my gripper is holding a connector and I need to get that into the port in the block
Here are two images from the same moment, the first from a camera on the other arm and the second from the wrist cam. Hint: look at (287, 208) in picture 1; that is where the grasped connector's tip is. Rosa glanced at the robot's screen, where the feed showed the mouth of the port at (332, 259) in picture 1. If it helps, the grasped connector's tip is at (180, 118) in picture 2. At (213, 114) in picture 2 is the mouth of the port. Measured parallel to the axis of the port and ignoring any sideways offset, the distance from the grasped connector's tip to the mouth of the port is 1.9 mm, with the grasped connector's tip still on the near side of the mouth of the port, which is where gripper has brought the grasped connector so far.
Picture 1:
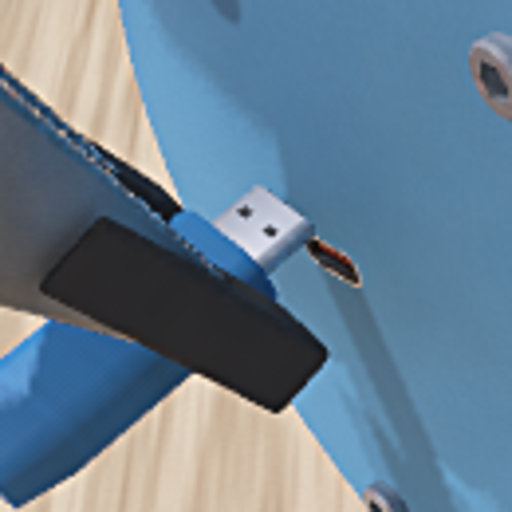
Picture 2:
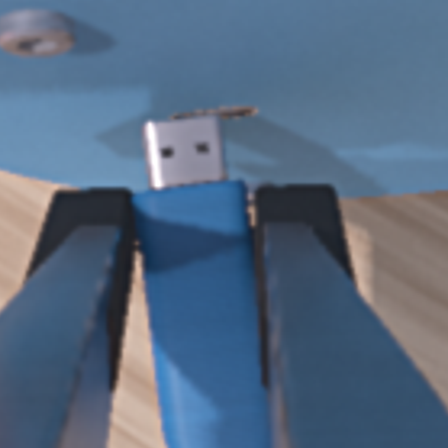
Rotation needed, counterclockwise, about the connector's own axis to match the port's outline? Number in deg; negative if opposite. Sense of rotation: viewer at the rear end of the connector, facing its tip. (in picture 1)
16
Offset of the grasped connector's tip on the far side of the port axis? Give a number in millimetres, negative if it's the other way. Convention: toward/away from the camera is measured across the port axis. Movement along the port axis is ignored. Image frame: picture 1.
-1.9
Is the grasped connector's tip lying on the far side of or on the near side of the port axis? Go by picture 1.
Near side
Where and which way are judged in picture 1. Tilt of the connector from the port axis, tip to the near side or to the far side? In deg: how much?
7° to the near side
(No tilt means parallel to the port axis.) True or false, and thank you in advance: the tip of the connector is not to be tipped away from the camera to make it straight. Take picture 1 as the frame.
False
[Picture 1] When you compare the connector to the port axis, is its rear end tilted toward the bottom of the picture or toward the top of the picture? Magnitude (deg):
11° down
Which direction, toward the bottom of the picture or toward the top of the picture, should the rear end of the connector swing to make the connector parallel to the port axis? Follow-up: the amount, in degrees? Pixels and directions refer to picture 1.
11° up
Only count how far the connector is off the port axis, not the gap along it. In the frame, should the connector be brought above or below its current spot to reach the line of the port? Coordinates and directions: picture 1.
Below
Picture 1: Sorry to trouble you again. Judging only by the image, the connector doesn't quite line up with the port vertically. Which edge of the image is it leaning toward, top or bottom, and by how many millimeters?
Top, 6.2 mm
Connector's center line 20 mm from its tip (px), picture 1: (129, 340)
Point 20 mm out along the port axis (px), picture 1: (156, 354)
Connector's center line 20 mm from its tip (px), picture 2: (204, 309)
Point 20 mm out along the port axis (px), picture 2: (223, 297)
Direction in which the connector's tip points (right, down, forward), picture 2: [-0.12, -0.99, -0.05]
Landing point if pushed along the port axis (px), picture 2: (179, 101)
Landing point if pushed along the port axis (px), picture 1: (303, 200)
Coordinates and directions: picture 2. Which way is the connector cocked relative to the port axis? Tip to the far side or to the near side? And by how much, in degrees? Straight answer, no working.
13° to the near side
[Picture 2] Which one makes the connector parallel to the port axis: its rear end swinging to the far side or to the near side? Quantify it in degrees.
13° to the near side
